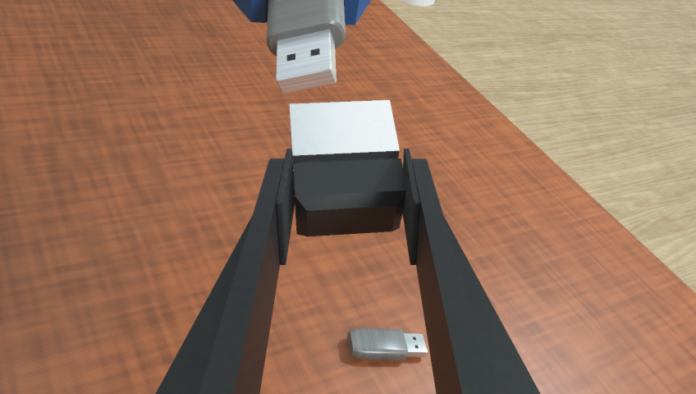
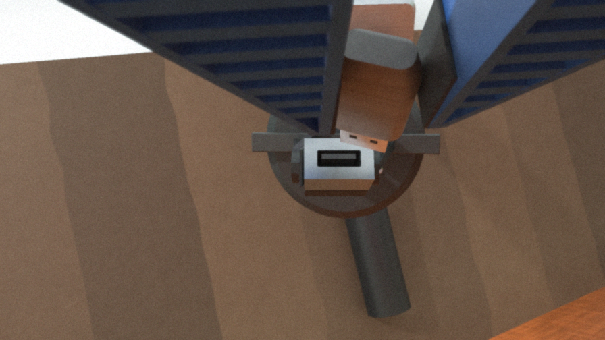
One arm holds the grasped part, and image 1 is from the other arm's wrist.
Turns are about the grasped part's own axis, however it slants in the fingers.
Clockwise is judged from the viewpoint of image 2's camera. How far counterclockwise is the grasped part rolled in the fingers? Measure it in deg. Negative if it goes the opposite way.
-21
